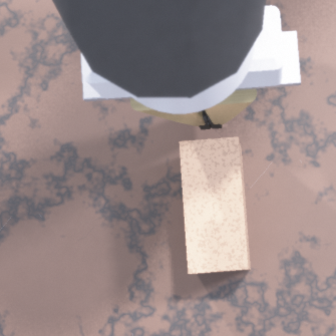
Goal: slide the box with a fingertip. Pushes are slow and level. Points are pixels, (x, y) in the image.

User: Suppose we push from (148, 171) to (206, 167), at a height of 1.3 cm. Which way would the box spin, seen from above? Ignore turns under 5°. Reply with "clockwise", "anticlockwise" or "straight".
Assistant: clockwise

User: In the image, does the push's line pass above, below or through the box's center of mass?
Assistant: Above it

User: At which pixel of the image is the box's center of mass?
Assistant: (216, 208)

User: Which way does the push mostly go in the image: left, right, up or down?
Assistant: right
